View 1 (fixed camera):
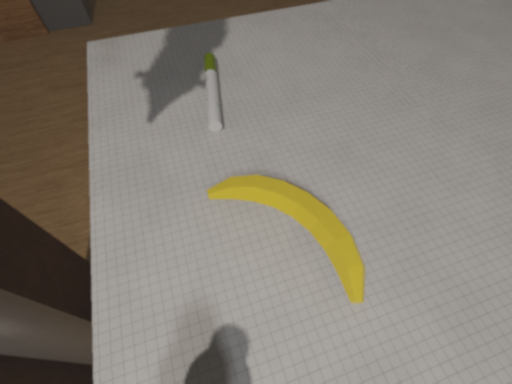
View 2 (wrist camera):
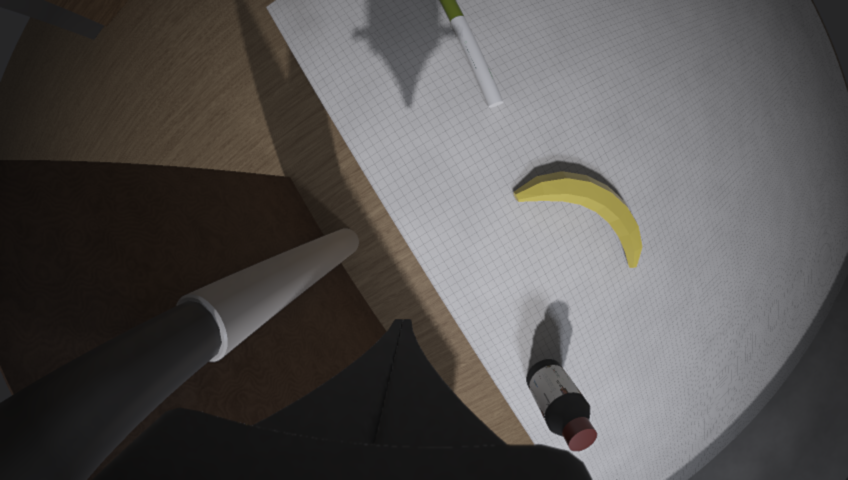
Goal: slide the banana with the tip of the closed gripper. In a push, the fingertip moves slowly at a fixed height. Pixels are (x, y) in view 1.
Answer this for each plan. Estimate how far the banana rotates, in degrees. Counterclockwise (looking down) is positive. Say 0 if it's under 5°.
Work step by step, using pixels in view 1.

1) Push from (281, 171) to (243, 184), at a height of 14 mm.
Center of mass: (295, 213)
Looking along the push, its line passes 48 mm right of the center of mass.
Pushing on the right turns it counterclockwise.
Answer: 13
